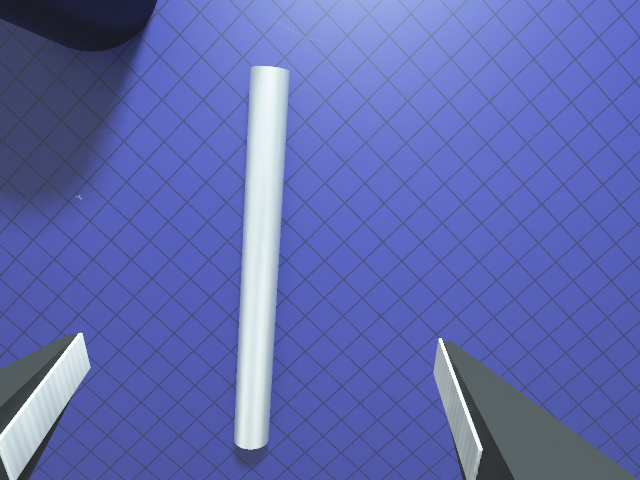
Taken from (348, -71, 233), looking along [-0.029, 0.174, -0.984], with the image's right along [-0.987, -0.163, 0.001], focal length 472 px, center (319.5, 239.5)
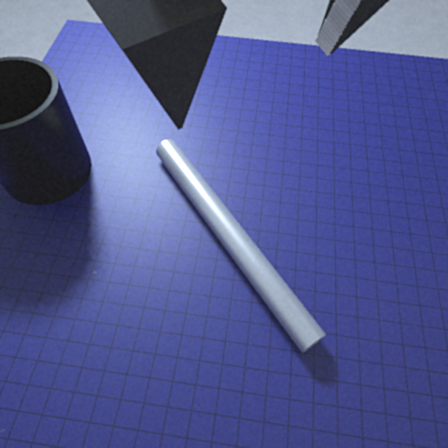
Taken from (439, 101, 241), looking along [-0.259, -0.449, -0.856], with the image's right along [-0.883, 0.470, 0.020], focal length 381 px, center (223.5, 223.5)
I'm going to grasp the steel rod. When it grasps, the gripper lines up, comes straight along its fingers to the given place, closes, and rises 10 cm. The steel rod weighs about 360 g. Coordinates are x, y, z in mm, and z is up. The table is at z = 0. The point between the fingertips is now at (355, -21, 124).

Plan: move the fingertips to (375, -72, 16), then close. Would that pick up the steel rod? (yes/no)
no
